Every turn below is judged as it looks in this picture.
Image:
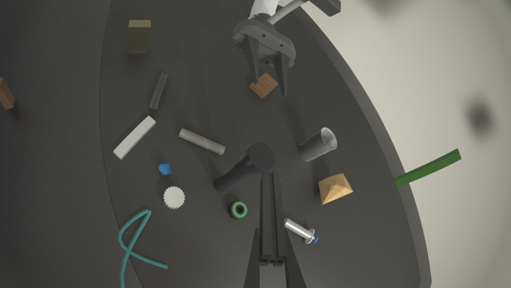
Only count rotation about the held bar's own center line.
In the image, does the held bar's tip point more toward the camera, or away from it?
away
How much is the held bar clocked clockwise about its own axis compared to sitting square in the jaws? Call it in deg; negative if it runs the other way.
9
